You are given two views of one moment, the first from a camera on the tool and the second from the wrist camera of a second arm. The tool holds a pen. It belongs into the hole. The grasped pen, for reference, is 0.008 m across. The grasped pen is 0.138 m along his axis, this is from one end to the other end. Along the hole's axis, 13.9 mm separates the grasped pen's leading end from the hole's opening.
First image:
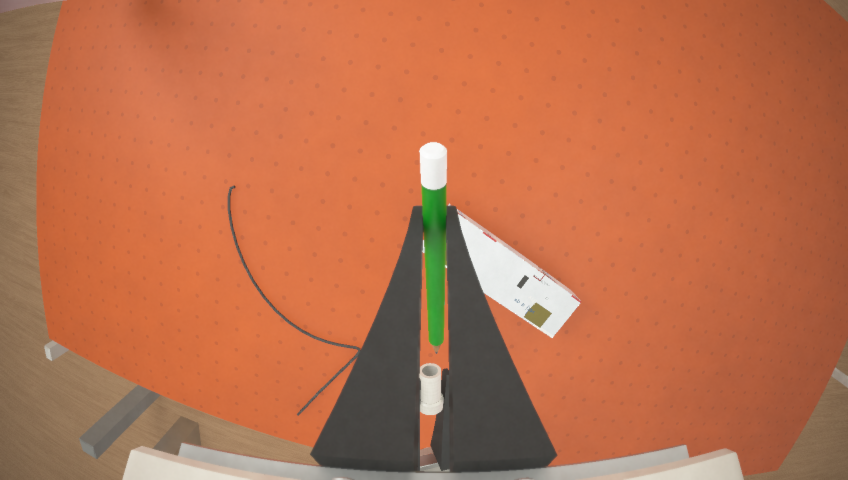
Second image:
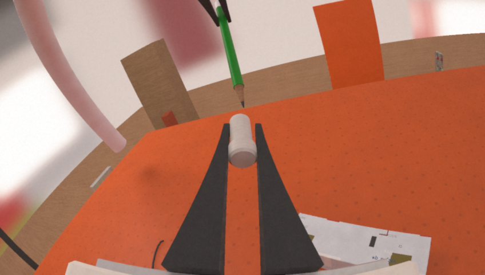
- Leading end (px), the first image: (436, 353)
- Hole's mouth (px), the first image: (430, 370)
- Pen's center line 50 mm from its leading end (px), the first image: (435, 307)
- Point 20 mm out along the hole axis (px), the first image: (429, 344)
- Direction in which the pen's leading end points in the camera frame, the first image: [0.03, 0.66, 0.75]
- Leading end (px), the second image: (243, 107)
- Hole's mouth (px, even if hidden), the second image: (239, 122)
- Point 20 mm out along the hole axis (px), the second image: (238, 104)
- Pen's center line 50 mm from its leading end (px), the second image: (231, 57)
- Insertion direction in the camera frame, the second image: [0.06, 0.67, -0.74]
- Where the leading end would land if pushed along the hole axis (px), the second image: (245, 119)
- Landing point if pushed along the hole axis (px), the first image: (436, 371)

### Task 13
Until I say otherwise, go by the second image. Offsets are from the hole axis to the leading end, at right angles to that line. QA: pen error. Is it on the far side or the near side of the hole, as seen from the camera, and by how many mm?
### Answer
Near side, 1.2 mm

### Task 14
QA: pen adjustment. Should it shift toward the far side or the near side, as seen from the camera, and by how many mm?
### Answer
Far side, 1.2 mm

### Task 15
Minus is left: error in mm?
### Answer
3.6 mm

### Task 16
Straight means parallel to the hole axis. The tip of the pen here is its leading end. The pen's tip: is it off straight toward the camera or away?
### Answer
Away, by 22.8°.

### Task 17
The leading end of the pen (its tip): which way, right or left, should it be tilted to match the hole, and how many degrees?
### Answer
Left, 5.9°
